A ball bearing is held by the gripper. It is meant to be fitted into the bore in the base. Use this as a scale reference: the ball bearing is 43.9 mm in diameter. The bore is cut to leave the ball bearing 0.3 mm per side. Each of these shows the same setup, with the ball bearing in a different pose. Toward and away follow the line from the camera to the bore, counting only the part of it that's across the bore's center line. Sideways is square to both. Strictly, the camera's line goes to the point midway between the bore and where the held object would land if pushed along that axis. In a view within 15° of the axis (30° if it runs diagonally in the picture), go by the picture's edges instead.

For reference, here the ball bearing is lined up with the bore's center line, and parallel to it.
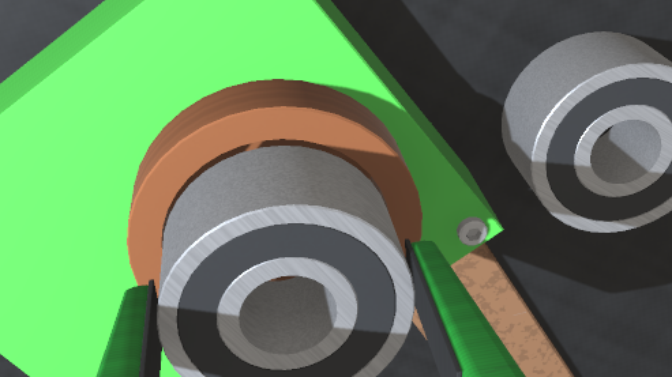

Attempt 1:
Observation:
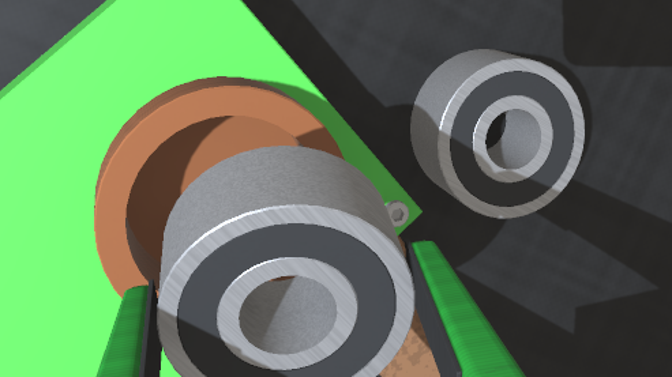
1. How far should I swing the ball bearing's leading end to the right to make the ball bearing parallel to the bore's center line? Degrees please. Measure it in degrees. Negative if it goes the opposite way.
-13.2

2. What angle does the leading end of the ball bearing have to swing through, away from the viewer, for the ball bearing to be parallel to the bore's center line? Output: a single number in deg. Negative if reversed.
10.6

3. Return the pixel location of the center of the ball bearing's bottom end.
(278, 245)

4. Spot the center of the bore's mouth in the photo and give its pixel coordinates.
(228, 214)

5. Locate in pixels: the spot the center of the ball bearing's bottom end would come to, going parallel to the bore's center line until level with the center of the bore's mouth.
(254, 204)

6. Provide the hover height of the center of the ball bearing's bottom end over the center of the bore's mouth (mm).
23.4

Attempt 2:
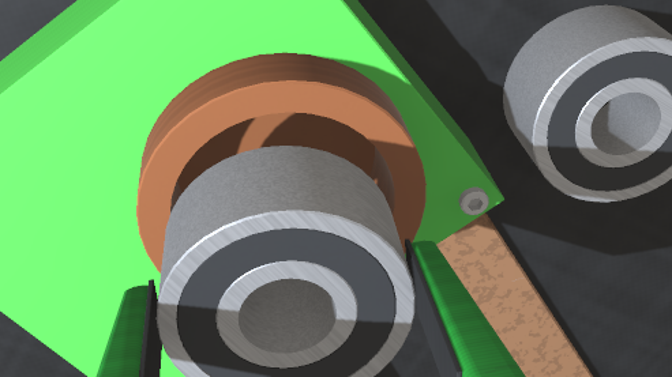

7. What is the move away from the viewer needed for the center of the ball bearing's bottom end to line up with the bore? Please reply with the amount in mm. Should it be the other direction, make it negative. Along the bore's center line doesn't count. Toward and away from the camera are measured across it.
-2.7

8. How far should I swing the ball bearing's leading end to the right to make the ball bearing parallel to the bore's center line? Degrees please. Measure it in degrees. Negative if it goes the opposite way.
-1.8

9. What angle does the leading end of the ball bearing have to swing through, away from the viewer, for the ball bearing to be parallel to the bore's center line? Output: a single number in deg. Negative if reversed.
0.1

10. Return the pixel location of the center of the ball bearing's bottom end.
(280, 242)

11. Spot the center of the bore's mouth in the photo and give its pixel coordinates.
(284, 210)

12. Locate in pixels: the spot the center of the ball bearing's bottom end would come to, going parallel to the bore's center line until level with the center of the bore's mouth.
(277, 222)

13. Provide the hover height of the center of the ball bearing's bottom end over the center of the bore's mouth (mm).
6.0

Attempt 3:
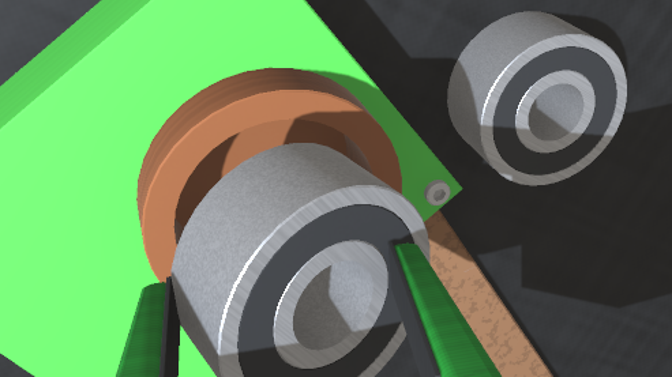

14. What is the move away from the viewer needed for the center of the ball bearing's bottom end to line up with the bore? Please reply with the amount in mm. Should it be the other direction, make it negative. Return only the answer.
5.1

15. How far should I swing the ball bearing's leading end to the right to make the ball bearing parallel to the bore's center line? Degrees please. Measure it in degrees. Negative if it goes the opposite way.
16.0

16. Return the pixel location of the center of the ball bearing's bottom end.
(277, 250)

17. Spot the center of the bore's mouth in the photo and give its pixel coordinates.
(278, 213)

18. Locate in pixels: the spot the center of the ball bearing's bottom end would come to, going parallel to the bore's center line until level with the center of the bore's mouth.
(256, 201)

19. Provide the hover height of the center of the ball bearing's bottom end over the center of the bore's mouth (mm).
17.0

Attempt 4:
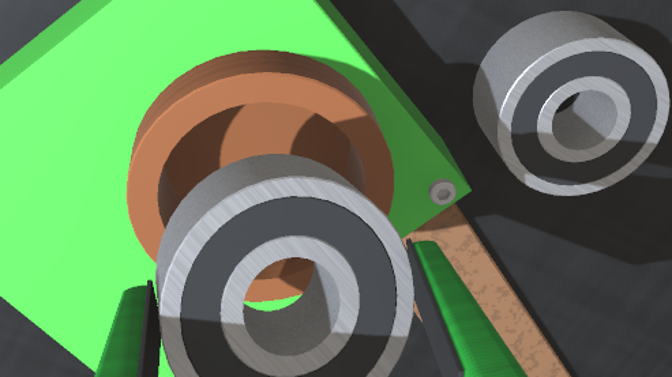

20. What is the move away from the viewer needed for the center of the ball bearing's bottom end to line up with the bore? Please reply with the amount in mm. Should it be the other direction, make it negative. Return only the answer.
-3.3

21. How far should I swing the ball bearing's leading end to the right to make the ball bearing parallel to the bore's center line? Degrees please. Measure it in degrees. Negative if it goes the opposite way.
8.2

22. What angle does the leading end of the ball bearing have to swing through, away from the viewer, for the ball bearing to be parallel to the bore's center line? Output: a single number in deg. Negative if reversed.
-18.2

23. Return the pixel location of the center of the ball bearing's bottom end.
(271, 267)

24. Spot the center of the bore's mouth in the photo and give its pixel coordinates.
(262, 195)

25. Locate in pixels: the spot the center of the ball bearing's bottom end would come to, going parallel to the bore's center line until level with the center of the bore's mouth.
(264, 208)

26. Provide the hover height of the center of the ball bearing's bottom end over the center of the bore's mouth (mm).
19.2

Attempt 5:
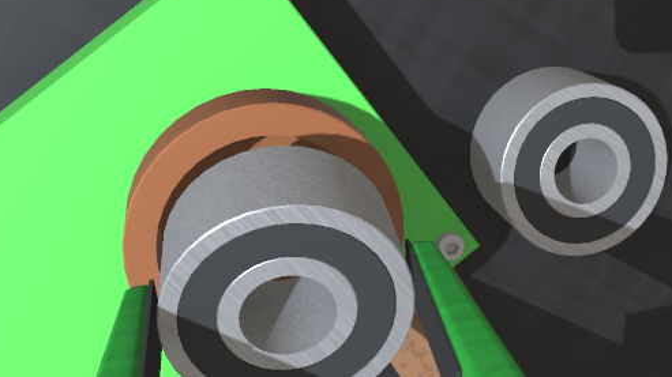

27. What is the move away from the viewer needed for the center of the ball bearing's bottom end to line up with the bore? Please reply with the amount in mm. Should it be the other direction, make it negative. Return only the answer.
2.4

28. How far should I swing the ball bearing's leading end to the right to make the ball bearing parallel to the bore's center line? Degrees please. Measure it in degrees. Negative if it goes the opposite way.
-6.5

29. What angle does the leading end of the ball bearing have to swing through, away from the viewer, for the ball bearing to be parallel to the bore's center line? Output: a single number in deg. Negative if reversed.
10.6

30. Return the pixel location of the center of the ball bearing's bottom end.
(278, 245)

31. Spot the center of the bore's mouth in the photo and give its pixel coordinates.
(267, 241)

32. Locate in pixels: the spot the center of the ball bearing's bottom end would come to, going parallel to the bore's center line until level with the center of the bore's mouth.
(272, 228)

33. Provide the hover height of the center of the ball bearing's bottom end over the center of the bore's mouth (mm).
7.9

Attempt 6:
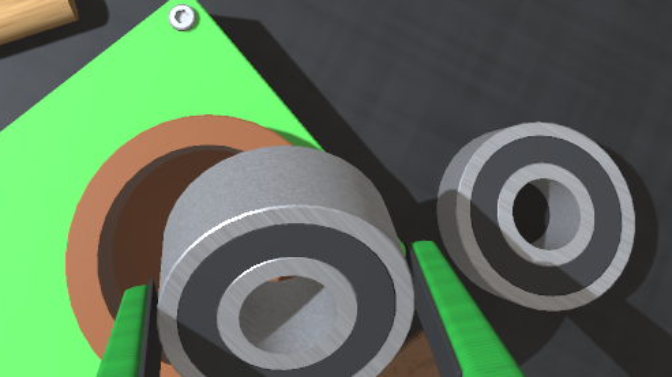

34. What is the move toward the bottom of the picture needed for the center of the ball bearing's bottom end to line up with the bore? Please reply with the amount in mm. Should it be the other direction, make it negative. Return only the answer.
2.3

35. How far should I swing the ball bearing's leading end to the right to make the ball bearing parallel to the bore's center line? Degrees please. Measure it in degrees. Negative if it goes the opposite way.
2.9

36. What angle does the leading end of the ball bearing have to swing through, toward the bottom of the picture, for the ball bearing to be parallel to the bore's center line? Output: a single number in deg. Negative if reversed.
34.1

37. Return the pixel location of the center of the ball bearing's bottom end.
(278, 245)

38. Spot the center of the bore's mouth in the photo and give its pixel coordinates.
(206, 253)

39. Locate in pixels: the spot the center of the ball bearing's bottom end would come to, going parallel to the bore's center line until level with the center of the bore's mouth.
(275, 241)

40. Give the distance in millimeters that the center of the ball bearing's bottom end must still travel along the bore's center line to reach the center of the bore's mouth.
Unclear from nearly end-on: probably 4 to 21 mm. A side view would help.

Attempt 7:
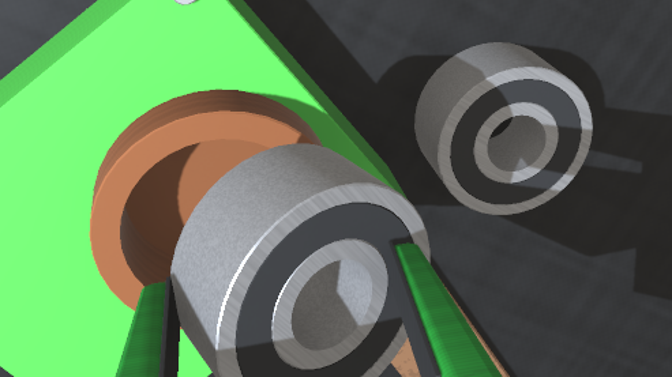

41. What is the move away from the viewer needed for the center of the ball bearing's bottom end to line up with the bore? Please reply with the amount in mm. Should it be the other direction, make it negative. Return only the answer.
9.8

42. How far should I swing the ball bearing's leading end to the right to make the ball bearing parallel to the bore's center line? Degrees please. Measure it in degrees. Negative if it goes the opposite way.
21.4

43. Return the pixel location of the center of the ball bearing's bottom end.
(277, 252)

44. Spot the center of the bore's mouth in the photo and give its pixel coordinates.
(220, 227)

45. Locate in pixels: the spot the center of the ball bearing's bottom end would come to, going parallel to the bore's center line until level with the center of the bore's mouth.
(258, 180)

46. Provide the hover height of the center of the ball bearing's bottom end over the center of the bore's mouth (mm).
26.7
